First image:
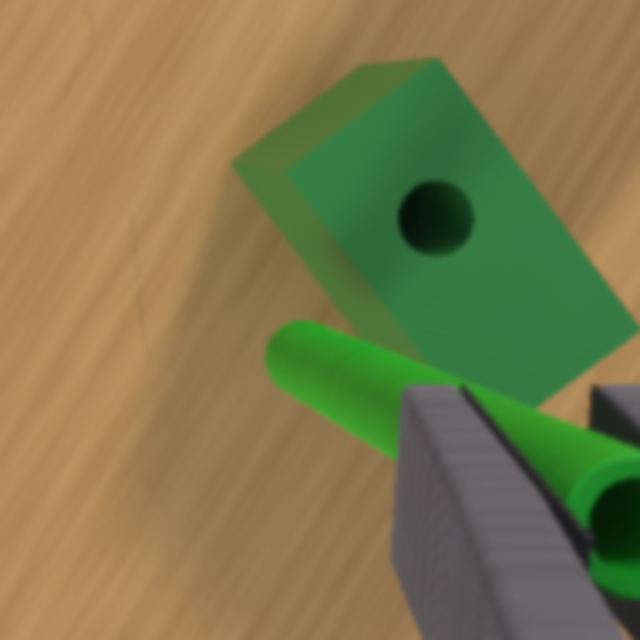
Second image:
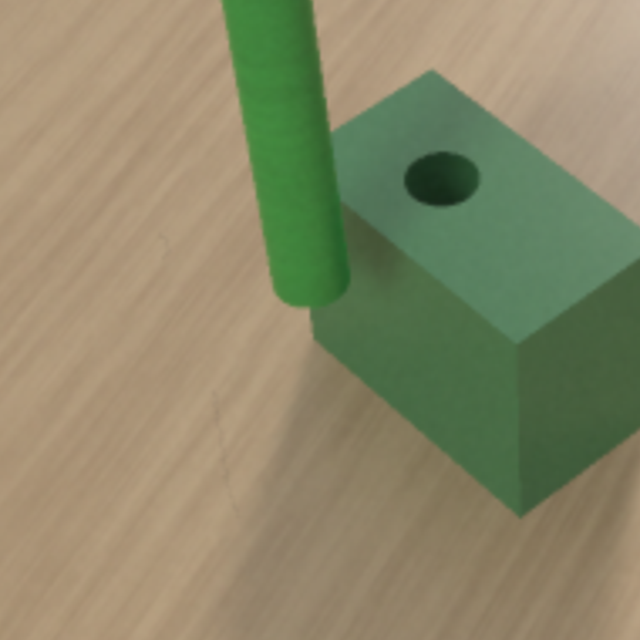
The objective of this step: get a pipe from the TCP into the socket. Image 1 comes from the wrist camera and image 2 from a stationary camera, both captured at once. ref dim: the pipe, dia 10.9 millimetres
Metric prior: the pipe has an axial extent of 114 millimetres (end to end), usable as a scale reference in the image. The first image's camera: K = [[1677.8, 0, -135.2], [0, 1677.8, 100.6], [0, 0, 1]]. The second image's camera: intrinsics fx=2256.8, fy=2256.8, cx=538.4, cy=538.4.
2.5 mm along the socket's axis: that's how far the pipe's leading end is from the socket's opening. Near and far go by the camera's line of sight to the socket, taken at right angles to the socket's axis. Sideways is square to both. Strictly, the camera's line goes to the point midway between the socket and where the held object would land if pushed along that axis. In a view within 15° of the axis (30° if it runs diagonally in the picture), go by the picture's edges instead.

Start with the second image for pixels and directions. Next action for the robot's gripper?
Shift the pipe 19.7 mm to the right and 19.9 mm further from the camera. Then push it straight in.
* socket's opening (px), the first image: (435, 218)
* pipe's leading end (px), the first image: (303, 357)
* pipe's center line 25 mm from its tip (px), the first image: (346, 379)
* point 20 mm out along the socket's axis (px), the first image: (484, 228)
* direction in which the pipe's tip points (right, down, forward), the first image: [0.04, 0.04, 1.00]
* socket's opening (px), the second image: (442, 179)
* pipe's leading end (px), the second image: (311, 280)
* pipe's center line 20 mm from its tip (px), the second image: (294, 173)
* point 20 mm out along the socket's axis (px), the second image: (436, 75)
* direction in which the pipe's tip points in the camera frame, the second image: [0.03, 0.61, 0.79]
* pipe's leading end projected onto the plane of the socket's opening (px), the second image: (312, 292)
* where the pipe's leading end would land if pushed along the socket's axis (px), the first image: (298, 355)

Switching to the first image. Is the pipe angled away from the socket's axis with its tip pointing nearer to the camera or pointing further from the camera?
further

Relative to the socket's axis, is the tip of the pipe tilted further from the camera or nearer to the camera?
further

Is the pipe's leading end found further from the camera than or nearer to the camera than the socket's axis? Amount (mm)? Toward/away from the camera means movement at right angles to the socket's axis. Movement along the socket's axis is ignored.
nearer, 11.6 mm

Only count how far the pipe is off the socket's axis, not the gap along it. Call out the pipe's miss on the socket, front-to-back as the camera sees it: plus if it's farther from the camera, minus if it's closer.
-11.6 mm
